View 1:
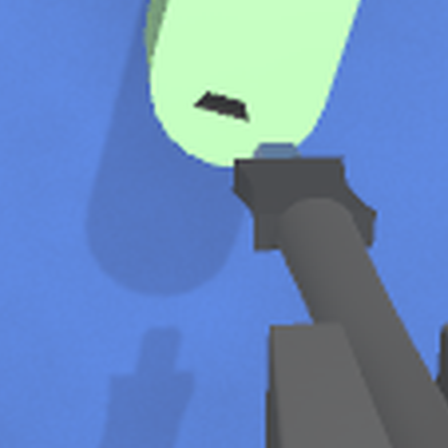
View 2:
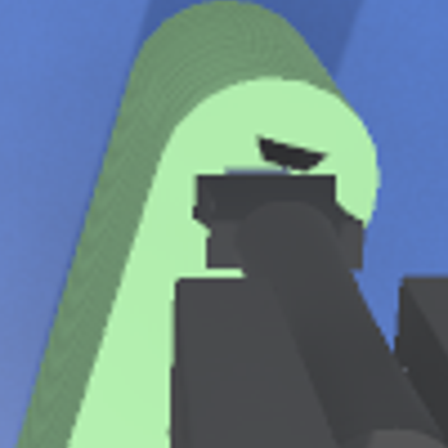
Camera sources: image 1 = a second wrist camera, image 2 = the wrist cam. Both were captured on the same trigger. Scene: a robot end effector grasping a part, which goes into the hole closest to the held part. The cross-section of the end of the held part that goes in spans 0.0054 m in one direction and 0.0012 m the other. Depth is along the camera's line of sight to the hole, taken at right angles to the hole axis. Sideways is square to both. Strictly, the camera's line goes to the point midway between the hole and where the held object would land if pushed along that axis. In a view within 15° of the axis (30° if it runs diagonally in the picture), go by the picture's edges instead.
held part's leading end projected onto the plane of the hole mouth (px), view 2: x=236, y=135
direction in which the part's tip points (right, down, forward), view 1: [-0.07, -0.48, 0.87]
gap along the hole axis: 11.4 mm
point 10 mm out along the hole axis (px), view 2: x=308, y=192

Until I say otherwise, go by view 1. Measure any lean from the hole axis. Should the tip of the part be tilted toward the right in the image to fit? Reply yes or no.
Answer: yes
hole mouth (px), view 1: x=223, y=105

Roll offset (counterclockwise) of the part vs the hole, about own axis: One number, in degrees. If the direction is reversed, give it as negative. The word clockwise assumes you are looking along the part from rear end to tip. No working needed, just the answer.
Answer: 16
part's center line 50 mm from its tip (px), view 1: x=382, y=377
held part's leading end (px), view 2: x=255, y=174
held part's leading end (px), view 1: x=275, y=148
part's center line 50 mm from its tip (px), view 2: x=339, y=373

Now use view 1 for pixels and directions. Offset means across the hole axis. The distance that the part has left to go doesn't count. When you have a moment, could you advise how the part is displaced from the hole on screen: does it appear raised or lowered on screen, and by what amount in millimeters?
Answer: Lowered, 2.1 mm

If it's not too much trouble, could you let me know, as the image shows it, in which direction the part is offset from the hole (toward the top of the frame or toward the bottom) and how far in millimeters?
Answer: Toward the bottom of the frame, 2.1 mm
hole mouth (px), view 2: x=288, y=156
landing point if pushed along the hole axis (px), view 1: x=265, y=122

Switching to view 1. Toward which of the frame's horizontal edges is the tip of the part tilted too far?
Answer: Toward the top edge

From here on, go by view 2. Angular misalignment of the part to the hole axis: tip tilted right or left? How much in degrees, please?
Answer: 0 degrees

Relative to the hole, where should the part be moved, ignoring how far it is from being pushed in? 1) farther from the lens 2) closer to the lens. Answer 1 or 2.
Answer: 1
